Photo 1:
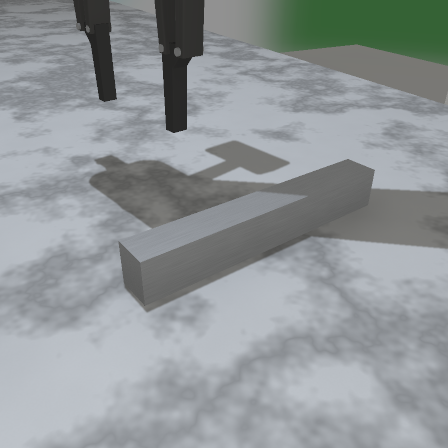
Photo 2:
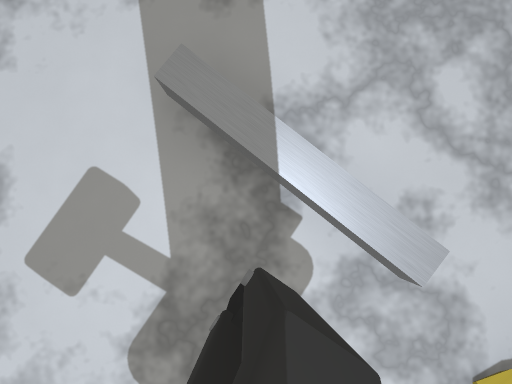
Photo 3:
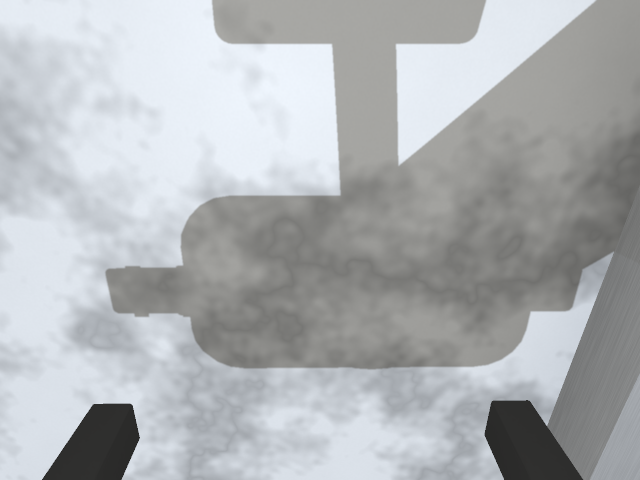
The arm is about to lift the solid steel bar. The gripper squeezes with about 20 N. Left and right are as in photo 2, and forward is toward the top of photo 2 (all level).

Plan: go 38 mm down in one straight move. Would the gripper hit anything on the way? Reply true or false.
false
